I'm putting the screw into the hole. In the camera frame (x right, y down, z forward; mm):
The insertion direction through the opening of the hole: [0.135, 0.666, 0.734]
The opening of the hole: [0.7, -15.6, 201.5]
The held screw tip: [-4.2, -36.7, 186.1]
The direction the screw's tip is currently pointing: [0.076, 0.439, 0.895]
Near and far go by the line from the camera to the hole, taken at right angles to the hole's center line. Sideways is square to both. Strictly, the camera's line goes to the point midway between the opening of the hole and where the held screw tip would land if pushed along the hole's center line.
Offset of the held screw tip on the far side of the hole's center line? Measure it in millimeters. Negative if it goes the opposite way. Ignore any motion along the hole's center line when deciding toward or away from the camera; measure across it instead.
+5.4

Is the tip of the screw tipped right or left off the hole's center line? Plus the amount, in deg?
1 deg left

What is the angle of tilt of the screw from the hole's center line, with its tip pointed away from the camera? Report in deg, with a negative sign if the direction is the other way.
+16

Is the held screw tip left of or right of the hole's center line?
left
